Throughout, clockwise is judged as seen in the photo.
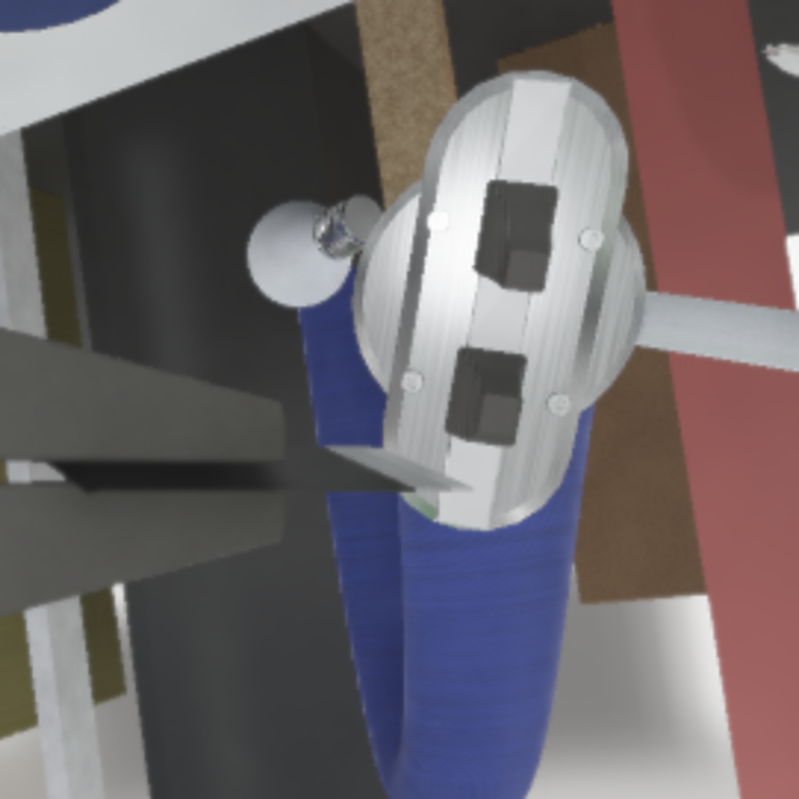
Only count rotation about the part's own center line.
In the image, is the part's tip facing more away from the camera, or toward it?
Away
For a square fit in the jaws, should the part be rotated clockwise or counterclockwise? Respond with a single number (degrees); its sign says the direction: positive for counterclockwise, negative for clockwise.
16.9
